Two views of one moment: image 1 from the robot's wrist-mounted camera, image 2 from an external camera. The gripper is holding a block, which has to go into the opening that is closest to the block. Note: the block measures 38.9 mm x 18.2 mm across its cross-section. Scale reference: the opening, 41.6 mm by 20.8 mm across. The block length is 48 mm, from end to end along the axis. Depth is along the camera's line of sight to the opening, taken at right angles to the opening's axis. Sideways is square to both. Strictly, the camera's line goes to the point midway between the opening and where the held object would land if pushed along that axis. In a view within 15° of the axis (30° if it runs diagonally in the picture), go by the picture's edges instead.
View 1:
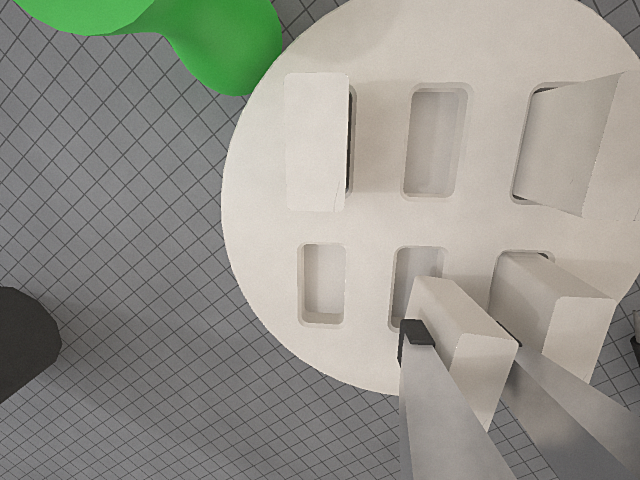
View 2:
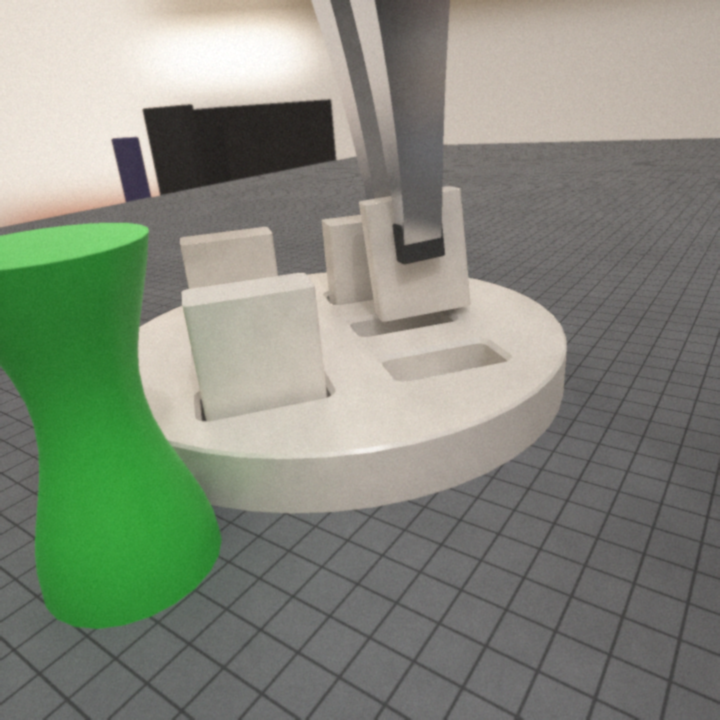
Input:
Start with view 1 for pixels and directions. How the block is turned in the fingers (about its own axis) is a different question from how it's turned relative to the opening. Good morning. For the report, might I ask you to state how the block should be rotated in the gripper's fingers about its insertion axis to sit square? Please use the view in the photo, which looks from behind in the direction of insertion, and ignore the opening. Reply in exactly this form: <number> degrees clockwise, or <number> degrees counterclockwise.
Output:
8.2 degrees counterclockwise

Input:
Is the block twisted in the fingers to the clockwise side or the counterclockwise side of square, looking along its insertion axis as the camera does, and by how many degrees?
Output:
the clockwise side, 8.2 degrees

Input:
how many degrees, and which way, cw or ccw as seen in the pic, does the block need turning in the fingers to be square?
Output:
8.2° ccw

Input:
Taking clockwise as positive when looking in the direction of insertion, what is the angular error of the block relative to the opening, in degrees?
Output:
8.2°

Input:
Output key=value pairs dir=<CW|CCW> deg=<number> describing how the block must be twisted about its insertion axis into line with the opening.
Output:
dir=CCW deg=8.2

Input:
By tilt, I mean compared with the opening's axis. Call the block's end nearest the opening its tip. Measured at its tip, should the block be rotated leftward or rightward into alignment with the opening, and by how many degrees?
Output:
Rightward, 5.2°

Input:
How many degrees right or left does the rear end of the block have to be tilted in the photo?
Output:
5.2° left.

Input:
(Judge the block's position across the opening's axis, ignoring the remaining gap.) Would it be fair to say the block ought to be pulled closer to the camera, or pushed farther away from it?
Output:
pulled

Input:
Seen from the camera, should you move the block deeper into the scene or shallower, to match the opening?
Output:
Shallower

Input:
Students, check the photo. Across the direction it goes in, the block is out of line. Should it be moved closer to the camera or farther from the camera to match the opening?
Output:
Closer
